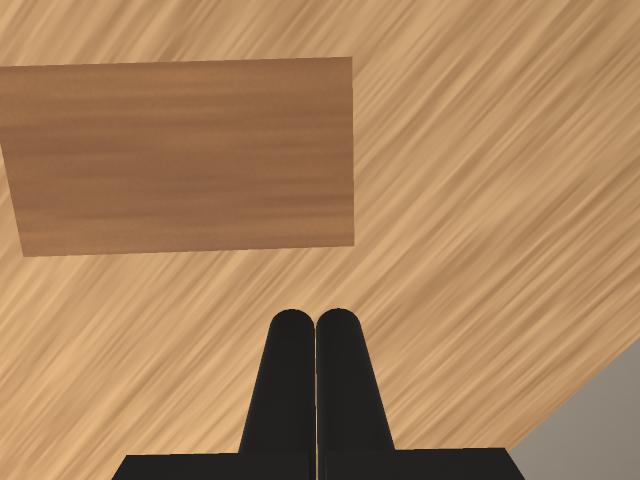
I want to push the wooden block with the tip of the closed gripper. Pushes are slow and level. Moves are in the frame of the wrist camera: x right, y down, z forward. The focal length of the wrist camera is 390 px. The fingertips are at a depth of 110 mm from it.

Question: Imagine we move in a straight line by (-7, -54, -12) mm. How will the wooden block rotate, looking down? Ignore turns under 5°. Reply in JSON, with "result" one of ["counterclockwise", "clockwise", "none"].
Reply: {"result": "counterclockwise"}
